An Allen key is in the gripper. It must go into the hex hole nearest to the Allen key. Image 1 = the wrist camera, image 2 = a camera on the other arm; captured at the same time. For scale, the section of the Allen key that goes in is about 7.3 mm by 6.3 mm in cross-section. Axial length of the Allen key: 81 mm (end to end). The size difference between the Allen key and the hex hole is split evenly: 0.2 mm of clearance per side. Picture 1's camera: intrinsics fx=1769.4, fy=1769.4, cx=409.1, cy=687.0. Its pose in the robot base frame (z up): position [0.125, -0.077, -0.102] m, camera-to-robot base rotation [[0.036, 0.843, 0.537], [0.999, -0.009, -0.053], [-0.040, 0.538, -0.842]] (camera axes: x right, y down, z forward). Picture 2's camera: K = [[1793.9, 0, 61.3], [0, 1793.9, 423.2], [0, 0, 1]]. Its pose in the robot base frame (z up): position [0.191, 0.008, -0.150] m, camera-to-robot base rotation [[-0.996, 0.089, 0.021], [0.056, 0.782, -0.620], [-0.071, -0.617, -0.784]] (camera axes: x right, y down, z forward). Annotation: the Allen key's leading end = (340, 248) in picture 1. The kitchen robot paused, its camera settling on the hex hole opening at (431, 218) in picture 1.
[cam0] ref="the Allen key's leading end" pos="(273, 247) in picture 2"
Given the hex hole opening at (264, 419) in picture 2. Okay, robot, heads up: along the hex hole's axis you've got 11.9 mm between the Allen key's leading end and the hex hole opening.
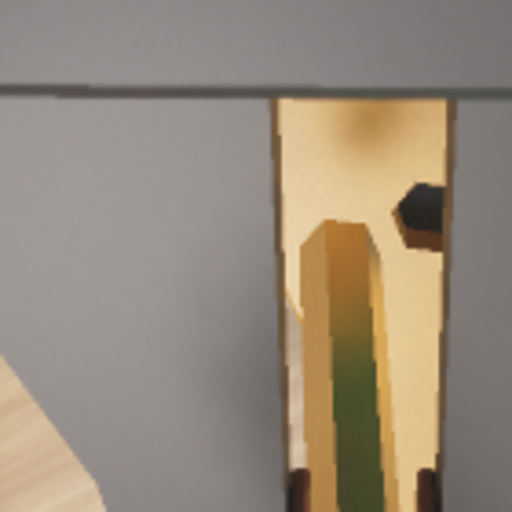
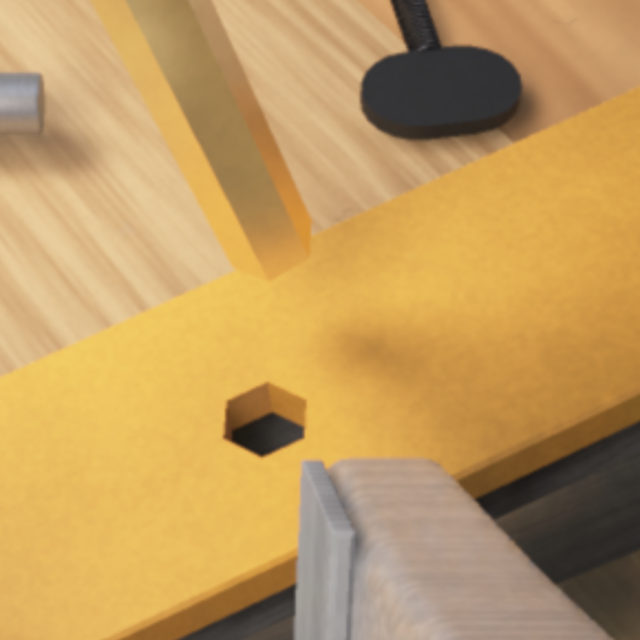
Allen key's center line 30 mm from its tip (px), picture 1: (352, 484)
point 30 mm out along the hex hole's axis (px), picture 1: (436, 374)
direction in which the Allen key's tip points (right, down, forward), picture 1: [-0.06, -0.77, 0.63]
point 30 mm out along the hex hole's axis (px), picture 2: (224, 173)
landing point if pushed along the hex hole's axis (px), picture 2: (286, 337)
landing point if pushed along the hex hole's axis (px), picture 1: (343, 192)
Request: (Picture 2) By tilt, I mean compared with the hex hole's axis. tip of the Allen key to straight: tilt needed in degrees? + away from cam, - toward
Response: -3°
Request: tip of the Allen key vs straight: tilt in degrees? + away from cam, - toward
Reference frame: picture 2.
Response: +3°
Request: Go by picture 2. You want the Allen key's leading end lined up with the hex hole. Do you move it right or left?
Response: left
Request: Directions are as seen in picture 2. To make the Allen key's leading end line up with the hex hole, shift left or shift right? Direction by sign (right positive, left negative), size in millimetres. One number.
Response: -2.8
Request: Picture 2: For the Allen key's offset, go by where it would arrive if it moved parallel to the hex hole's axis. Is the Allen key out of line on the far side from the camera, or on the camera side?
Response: On the far side from the camera, 8.2 mm.
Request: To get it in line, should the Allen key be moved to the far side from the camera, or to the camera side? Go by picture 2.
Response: To the camera side, 8.2 mm.
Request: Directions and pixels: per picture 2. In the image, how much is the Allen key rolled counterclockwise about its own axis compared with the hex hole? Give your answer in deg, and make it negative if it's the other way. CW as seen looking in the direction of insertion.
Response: -2
